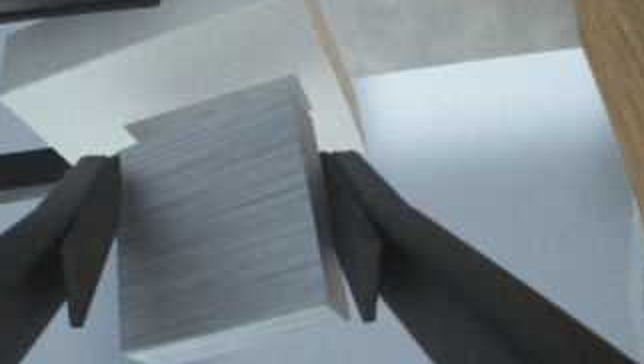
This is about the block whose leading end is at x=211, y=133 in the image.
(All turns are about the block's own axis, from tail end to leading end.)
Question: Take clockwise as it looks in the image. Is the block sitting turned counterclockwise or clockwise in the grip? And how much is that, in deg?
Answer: 27 deg counterclockwise

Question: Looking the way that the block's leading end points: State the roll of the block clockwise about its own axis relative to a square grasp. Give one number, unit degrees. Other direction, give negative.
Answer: -27

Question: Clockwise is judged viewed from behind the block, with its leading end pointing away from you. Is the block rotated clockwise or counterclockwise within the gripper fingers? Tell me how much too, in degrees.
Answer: 27 deg counterclockwise
